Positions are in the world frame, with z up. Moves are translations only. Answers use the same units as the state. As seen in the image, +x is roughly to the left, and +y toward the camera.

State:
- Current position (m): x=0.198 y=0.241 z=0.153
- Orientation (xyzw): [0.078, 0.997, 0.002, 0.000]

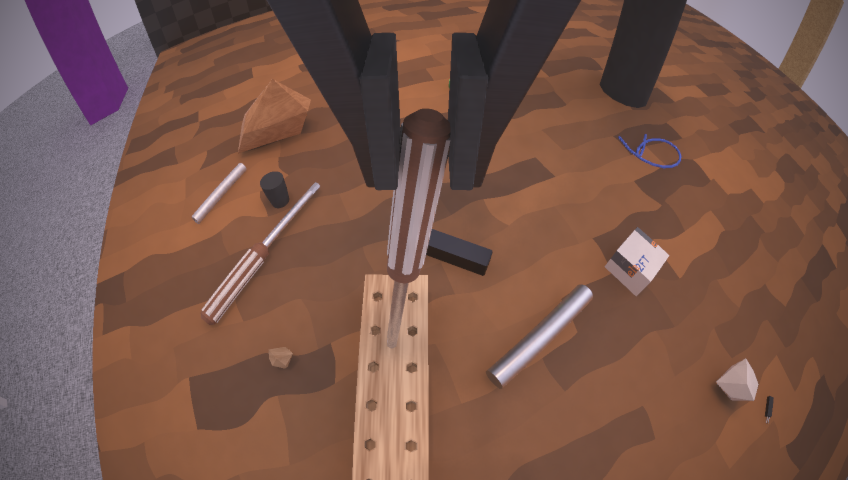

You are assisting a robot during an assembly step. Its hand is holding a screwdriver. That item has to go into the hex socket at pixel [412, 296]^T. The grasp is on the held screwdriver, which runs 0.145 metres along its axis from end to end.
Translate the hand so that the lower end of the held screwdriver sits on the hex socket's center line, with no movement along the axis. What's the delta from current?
x=-0.016 y=-0.029 z=0.000
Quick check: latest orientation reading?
[0.078, 0.997, 0.002, 0.000]
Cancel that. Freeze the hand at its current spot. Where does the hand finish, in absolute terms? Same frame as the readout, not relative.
x=0.198 y=0.241 z=0.153
